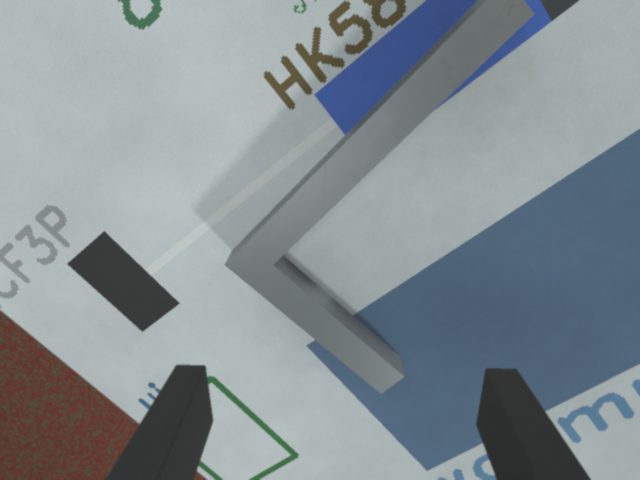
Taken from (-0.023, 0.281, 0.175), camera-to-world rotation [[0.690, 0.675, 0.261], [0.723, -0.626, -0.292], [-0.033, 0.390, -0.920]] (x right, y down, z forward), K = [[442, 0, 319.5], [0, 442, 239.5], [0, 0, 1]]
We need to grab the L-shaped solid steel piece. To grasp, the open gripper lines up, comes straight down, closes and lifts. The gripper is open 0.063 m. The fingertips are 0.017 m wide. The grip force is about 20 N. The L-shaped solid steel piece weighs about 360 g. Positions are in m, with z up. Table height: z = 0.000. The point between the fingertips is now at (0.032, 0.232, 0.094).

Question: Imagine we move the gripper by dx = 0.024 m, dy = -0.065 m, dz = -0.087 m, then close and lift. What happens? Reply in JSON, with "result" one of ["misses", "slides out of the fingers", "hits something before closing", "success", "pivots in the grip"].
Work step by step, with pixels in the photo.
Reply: Open fingertips: (206, 365) and (339, 367)
Their height above the table: 0.007 m
Way in: a finger hits the L-shaped solid steel piece at (355, 371).
Answer: {"result": "hits something before closing"}

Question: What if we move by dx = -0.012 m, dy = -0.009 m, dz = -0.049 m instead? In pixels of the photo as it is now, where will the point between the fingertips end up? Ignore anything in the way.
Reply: (296, 284)

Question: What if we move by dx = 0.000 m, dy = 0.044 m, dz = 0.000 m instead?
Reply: (501, 284)
